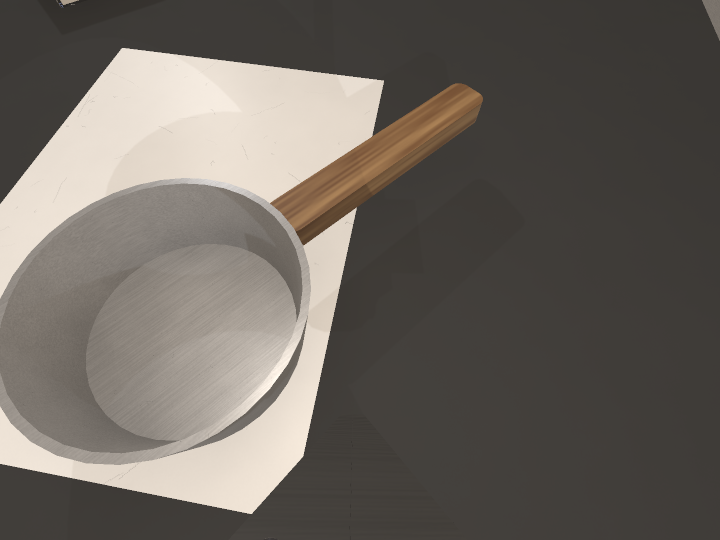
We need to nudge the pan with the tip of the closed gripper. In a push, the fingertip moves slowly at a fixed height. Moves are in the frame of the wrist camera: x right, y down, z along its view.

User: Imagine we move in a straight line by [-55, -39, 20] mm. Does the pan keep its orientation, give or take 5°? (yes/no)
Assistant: yes
